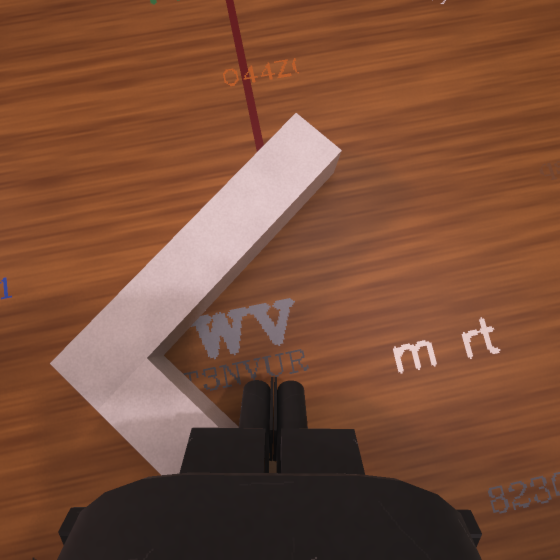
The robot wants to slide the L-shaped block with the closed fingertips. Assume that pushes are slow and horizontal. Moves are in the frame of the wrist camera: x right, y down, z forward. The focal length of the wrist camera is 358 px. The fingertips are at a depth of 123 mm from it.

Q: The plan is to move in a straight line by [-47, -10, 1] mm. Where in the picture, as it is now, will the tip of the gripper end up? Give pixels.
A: [136, 360]

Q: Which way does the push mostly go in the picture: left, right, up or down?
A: left

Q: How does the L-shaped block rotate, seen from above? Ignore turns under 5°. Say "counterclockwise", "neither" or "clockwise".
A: clockwise

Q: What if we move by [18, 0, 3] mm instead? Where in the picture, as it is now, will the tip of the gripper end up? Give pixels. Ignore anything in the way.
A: [324, 389]

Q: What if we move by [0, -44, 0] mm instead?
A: [273, 262]
